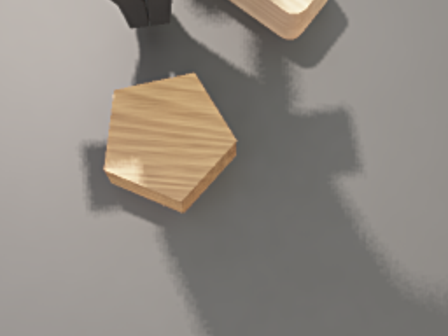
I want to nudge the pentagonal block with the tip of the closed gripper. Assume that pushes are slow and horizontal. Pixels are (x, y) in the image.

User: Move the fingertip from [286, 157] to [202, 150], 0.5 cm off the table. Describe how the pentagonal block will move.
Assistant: It slides along with almost no turn.
